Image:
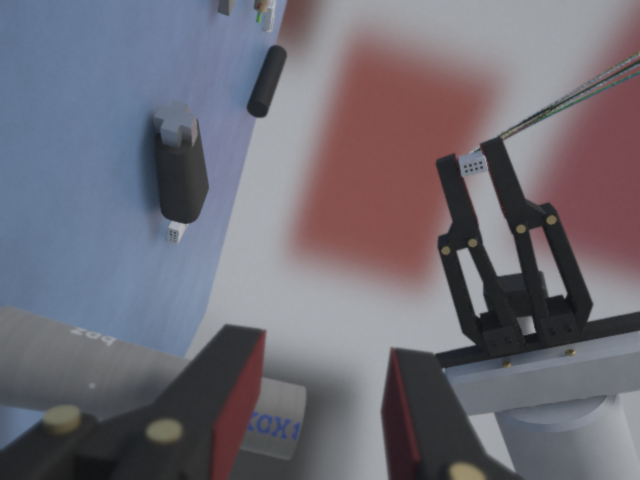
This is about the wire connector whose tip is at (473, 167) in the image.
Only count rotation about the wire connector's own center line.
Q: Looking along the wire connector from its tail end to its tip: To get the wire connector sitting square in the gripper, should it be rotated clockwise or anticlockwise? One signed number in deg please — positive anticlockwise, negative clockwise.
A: -6
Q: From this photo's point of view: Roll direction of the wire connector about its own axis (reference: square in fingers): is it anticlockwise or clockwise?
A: clockwise
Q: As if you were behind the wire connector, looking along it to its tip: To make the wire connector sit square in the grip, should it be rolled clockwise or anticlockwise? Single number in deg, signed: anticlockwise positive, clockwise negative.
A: -6
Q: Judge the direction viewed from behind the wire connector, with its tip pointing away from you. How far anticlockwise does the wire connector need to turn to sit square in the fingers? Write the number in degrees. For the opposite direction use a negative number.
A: -6
